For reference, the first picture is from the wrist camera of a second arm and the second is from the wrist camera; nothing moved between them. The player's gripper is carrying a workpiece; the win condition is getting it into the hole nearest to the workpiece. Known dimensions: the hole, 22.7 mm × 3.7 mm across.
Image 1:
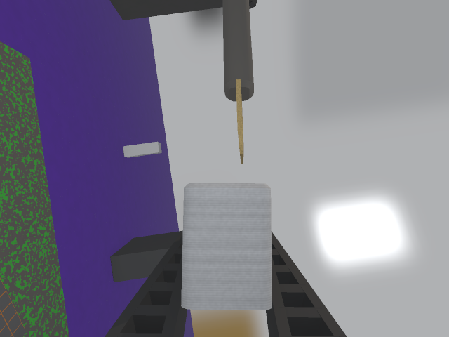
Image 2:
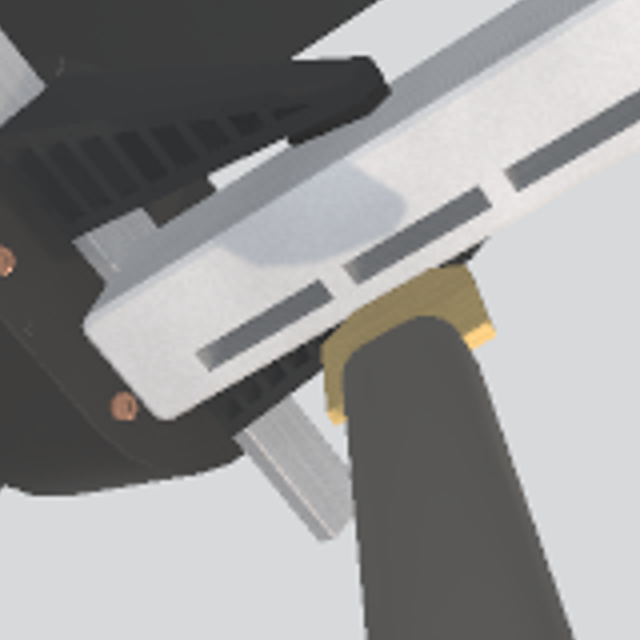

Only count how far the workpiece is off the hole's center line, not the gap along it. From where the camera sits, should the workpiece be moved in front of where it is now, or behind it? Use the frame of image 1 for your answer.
behind
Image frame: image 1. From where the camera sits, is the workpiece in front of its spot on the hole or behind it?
in front
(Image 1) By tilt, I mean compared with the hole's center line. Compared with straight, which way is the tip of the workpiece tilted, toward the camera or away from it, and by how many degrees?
Toward the camera, 13.0°
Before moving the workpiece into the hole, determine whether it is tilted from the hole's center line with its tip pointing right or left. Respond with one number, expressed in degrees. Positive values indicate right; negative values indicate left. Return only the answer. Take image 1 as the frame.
1.9
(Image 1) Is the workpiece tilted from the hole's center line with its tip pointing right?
yes
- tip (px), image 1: [241, 159]
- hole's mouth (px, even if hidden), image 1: [238, 188]
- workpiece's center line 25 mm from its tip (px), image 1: [239, 105]
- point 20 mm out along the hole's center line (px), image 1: [238, 141]
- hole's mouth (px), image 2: [416, 236]
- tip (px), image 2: [393, 292]
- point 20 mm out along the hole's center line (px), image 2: [400, 300]
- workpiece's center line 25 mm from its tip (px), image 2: [407, 357]
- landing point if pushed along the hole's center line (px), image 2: [402, 255]
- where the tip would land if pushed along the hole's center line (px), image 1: [241, 188]
